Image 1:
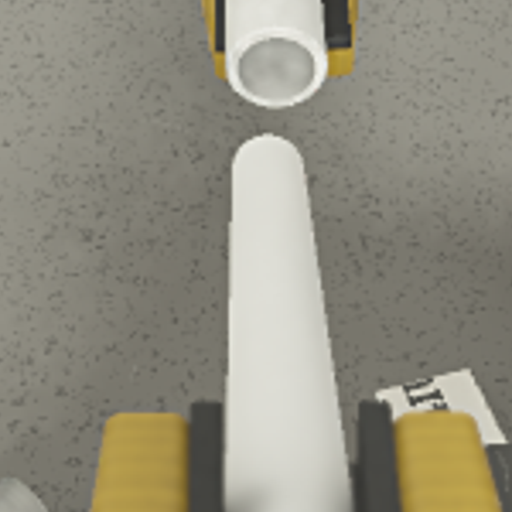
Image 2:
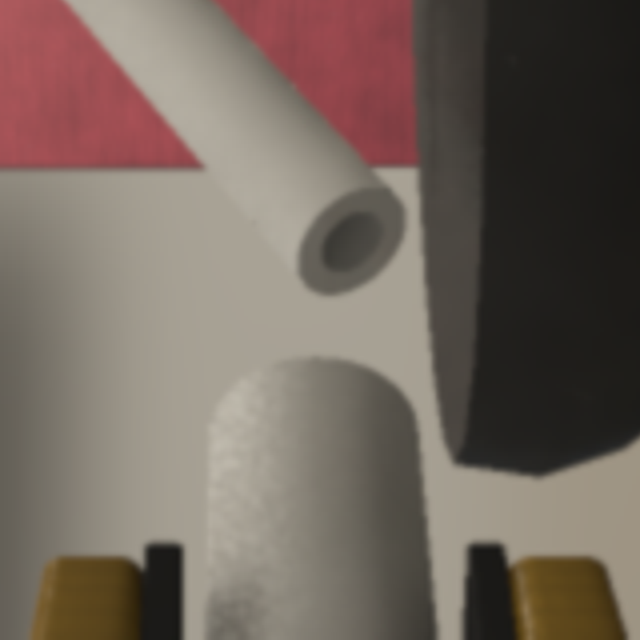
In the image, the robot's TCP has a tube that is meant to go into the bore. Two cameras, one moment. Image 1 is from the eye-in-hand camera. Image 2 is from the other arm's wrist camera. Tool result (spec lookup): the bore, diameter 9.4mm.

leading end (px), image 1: (268, 171)
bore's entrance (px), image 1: (276, 69)
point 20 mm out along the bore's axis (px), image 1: (282, 182)
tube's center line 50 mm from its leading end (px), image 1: (275, 294)
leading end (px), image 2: (352, 241)
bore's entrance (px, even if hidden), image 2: (314, 431)
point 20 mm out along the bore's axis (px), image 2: (305, 207)
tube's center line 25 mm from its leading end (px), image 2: (173, 40)
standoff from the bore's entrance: 0.0148 m
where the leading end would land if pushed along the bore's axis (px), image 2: (363, 411)
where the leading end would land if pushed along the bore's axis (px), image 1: (264, 88)

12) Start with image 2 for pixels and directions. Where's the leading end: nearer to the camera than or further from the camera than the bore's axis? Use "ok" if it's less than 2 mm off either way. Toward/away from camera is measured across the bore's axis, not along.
ok

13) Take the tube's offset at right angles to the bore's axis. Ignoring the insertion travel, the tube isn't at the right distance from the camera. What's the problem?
It's too close to the camera.

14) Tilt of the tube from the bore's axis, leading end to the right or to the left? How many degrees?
right, 28.5°

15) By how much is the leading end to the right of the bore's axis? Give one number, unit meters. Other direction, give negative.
+0.0029

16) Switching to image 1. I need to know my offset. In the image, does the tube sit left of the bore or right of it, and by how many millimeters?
Left of it, 1.5 mm

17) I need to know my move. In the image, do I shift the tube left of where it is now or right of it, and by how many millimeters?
Right of it, 1.5 mm

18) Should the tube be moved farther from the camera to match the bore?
No

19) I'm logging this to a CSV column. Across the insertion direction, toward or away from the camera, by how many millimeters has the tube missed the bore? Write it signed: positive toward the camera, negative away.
-2.8

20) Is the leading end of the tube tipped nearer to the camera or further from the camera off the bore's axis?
further

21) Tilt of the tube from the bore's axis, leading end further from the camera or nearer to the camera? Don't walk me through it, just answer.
further
